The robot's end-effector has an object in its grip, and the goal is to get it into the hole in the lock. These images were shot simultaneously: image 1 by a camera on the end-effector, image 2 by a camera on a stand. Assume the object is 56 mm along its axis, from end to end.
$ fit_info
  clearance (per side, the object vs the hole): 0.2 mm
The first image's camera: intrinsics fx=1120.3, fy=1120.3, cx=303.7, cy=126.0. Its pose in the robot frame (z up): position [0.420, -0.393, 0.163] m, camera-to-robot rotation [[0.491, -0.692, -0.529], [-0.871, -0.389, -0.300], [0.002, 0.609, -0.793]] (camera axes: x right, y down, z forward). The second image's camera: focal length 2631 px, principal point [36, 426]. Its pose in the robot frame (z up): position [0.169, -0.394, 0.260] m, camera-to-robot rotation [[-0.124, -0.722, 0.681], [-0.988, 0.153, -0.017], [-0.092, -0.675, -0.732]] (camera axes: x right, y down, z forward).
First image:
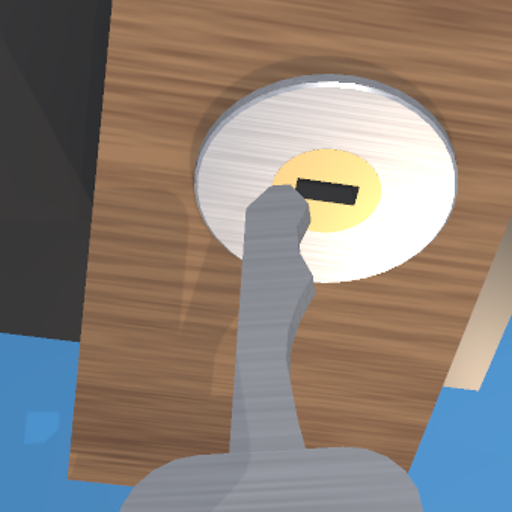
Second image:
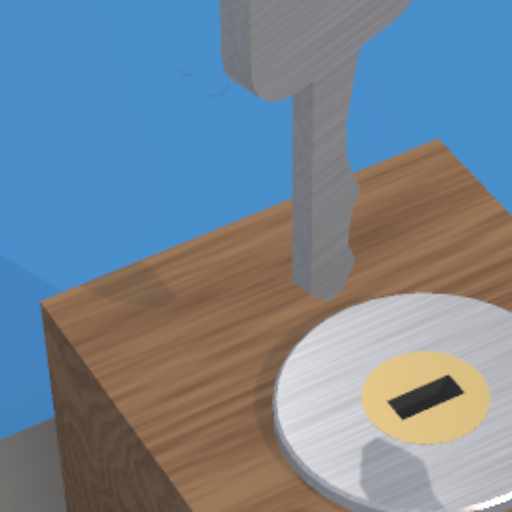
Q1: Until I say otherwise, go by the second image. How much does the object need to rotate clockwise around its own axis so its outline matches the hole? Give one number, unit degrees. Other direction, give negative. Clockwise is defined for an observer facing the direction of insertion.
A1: 17

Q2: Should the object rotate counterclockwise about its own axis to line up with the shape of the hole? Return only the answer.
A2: No

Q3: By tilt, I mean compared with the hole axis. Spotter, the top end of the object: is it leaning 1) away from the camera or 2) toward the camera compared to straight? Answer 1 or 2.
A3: 2

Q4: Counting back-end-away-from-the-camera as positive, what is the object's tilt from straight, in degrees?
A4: -2 degrees

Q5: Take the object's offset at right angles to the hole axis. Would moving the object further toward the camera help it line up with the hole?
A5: Yes

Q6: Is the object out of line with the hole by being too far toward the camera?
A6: No

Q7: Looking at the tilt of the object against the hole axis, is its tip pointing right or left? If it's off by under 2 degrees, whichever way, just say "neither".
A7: neither

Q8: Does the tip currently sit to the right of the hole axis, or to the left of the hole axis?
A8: Left

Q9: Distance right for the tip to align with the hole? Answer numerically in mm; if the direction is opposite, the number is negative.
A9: 10.0

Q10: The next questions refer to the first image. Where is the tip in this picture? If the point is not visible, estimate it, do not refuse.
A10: [282, 194]

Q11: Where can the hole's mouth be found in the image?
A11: [326, 191]

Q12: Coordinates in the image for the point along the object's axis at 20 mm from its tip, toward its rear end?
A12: [276, 348]

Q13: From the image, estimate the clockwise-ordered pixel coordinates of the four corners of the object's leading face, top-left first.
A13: [270, 185], [290, 184], [293, 202], [273, 203]

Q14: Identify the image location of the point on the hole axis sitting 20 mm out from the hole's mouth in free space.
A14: [329, 319]

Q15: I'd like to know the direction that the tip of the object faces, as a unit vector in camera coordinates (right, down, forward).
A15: [0.01, -0.64, 0.76]

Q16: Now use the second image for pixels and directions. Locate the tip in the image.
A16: [325, 290]

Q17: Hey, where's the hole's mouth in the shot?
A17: [425, 397]

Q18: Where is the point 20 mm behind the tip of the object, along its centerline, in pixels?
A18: [327, 144]

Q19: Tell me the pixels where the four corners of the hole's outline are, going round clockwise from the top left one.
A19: [386, 401], [448, 374], [465, 393], [402, 420]

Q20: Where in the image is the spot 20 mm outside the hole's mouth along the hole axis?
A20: [429, 254]

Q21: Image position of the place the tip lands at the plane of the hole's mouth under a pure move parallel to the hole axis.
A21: [326, 369]

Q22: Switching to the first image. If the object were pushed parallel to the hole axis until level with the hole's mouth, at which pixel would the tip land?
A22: [283, 126]

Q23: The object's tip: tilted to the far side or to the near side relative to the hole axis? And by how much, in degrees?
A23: Near side, 3 degrees
